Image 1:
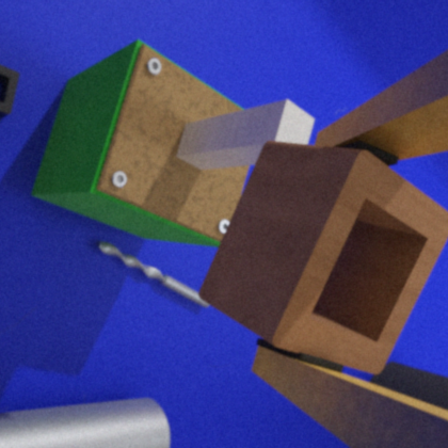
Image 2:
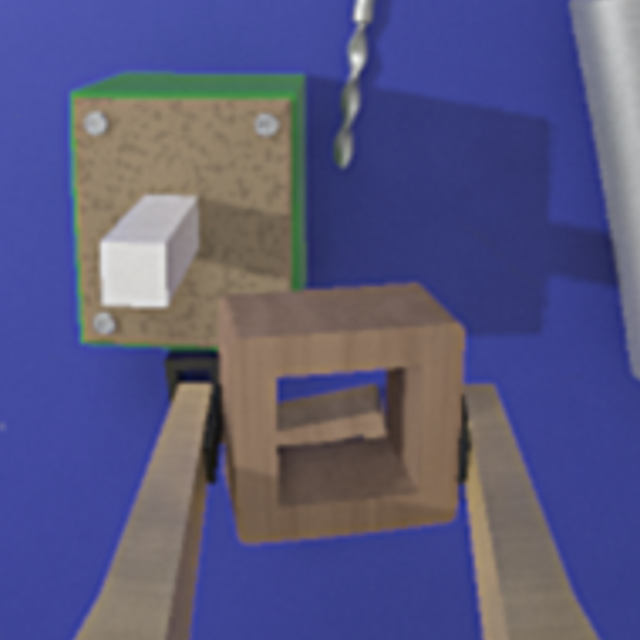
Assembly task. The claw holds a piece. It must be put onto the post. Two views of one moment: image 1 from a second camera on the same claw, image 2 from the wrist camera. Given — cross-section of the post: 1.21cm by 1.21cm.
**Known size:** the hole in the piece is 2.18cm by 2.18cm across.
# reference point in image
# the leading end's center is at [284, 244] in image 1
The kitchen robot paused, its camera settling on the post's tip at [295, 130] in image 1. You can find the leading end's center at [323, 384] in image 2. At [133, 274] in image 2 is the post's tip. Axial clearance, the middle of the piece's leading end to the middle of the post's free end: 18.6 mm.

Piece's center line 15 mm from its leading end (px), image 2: [341, 421]
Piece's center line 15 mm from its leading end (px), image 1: [342, 265]
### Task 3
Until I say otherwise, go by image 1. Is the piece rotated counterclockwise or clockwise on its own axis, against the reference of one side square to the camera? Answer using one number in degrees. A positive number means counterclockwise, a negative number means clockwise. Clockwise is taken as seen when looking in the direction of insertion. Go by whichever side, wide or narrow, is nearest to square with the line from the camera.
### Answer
-4
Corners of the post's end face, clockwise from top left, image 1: [287, 99], [314, 119], [303, 159], [274, 141]
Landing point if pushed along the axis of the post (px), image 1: [225, 239]
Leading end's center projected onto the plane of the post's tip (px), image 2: [324, 346]
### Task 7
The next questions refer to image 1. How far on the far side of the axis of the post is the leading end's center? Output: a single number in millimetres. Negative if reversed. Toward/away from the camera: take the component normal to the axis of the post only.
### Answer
-26.3
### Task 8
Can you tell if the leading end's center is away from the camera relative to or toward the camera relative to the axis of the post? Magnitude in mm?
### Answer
26.3 mm toward
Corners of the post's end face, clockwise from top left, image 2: [100, 242], [164, 244], [166, 306], [103, 304]
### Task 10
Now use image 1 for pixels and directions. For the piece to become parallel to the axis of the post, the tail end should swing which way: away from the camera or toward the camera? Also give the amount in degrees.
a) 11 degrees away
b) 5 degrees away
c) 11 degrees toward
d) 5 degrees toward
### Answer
b
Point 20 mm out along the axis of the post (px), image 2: [109, 308]
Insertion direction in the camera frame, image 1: [-0.52, -0.09, 0.85]
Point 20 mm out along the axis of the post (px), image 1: [365, 118]
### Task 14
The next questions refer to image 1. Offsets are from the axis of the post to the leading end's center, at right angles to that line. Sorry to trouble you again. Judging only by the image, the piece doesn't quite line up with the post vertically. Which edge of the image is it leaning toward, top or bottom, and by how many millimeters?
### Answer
Bottom, 27.1 mm
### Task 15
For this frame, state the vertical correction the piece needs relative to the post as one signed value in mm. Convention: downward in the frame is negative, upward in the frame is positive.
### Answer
+27.1 mm
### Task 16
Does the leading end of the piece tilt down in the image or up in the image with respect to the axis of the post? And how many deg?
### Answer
11 degrees up
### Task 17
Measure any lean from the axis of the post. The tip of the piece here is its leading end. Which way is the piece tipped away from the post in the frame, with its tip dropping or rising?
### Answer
rising
